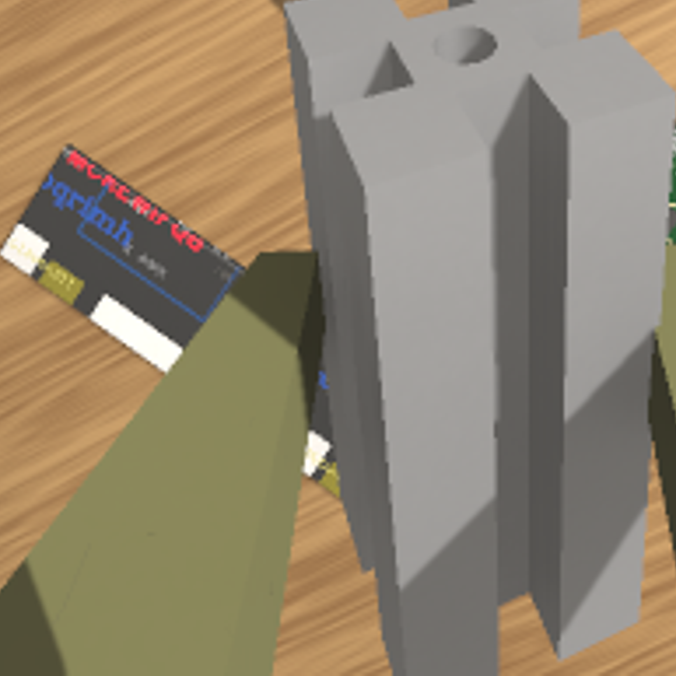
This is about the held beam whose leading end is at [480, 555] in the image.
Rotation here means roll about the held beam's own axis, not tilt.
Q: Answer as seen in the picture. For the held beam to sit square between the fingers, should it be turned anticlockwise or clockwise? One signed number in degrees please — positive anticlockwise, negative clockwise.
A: -22
